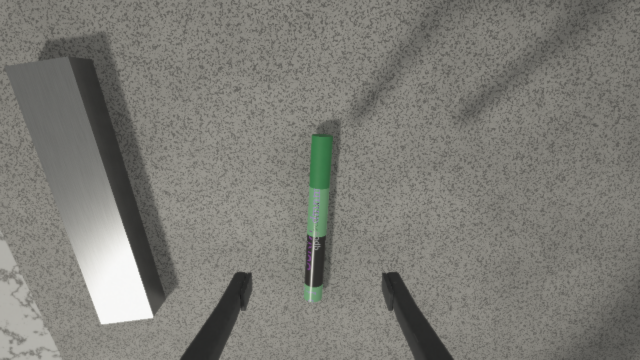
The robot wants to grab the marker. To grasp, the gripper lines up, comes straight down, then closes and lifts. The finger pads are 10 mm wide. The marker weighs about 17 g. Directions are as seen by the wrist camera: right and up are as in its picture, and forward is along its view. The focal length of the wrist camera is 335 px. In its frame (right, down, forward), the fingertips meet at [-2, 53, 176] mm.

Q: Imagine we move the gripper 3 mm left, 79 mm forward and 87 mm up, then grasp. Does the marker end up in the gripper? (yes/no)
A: yes

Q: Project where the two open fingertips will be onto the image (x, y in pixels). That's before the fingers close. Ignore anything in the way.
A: [269, 135] and [358, 136]

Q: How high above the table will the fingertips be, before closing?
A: 5 mm
